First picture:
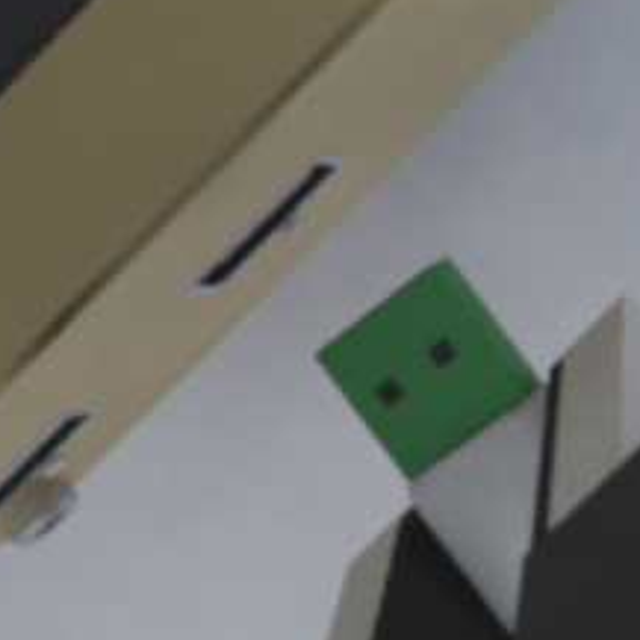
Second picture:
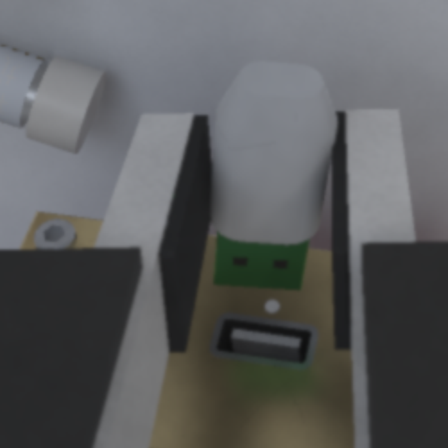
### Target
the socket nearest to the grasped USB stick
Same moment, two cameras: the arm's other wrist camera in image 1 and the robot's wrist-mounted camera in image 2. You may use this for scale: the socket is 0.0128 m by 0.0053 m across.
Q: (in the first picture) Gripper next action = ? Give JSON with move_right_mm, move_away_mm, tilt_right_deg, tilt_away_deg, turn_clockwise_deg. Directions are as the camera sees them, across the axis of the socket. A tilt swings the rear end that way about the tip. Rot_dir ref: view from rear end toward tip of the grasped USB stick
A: {"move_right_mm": -2.1, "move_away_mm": -4.0, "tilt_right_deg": 6, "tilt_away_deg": -6, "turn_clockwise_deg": 11}
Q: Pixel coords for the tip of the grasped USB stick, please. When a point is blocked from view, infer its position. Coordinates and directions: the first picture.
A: (380, 304)
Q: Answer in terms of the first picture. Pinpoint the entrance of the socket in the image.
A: (266, 225)
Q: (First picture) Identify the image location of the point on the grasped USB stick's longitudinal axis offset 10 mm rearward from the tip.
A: (460, 411)
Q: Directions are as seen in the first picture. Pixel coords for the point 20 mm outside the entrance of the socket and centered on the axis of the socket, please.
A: (453, 425)
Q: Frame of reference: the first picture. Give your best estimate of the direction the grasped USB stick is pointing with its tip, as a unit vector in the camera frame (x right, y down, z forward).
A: [-0.59, -0.80, -0.04]
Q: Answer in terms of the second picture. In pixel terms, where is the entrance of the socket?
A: (264, 340)
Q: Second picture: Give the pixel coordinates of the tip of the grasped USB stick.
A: (257, 275)
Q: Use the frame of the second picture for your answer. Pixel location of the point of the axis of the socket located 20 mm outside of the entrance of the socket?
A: (253, 256)
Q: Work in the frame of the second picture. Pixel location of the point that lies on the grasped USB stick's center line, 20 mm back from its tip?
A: (269, 176)
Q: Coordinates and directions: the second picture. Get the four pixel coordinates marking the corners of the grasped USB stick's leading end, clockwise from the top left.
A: (215, 259), (301, 265), (301, 292), (212, 286)
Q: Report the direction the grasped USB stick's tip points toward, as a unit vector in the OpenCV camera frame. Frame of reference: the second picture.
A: [-0.11, 0.74, 0.66]
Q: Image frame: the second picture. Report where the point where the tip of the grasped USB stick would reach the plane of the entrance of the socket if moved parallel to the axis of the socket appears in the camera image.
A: (262, 313)
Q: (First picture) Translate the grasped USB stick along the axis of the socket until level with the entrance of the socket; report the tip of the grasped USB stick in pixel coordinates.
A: (297, 215)
